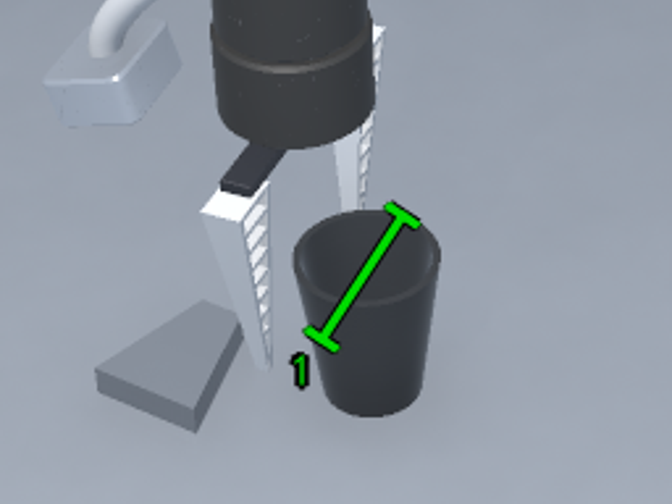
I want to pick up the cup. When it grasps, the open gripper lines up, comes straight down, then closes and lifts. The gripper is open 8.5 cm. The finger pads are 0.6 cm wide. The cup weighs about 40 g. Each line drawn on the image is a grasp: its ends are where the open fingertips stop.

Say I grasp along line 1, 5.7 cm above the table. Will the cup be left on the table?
No.
